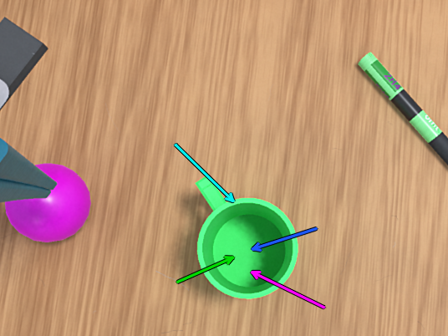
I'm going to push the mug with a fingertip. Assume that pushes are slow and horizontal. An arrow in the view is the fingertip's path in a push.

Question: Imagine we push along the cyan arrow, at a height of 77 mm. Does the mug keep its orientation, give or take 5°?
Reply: No
